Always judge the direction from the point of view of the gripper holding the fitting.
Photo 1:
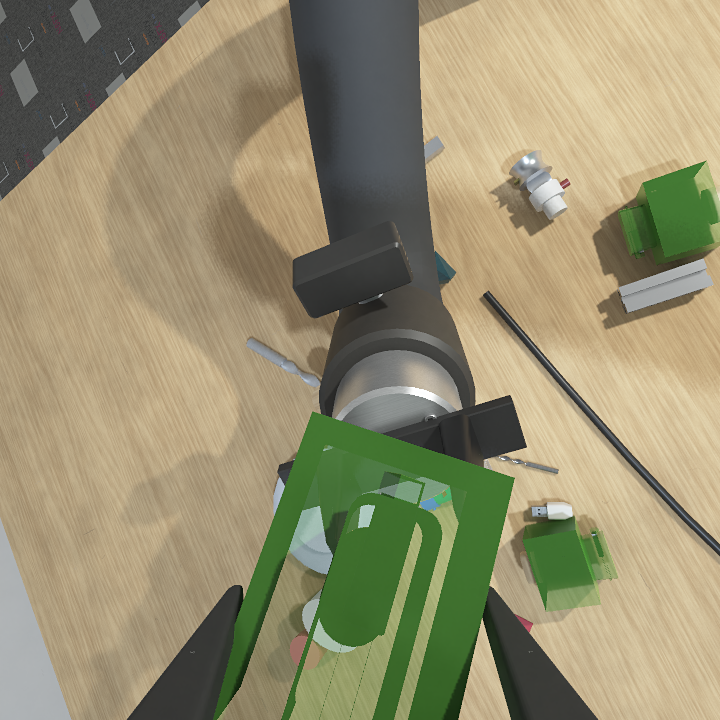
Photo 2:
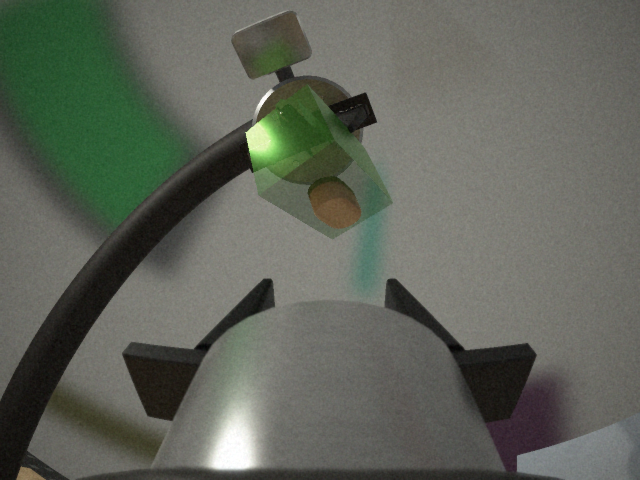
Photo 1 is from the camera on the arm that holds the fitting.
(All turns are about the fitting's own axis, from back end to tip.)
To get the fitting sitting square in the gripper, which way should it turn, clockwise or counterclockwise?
counterclockwise
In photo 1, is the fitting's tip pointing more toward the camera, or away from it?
away
